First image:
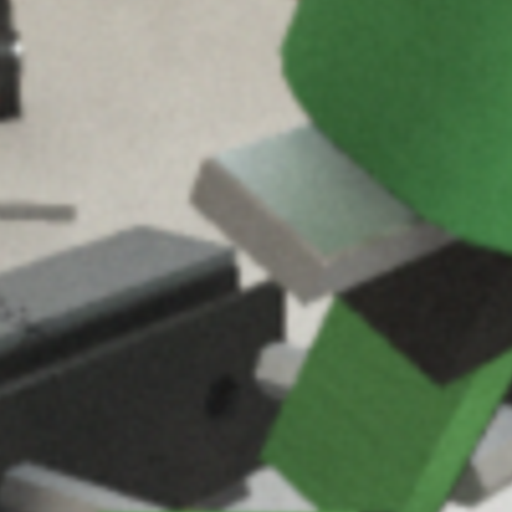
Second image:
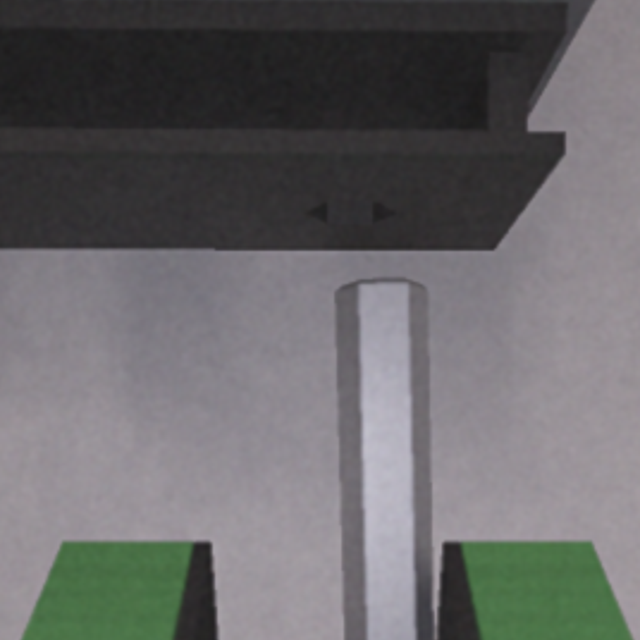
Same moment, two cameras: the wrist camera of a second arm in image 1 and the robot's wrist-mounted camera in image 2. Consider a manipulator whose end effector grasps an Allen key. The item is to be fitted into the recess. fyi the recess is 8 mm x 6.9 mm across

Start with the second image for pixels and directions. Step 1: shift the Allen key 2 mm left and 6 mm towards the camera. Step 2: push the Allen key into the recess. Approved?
Not yet. That move goes the wrong way. Move the Allen key 2 mm left and 6 mm away from the camera. Then slide it straight in.
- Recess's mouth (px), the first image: (221, 400)
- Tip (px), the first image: (269, 367)
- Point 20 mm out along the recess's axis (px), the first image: (332, 433)
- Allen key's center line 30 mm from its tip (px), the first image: (448, 419)
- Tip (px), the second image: (381, 285)
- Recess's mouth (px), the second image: (351, 213)
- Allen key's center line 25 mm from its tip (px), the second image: (388, 595)
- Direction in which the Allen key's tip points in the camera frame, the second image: [-0.03, -1.00, -0.09]
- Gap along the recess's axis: 7 mm
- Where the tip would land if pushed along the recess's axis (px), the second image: (381, 192)
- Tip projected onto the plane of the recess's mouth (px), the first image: (230, 355)
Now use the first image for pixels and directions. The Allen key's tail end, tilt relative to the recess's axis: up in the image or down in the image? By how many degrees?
Down, 0.6 degrees
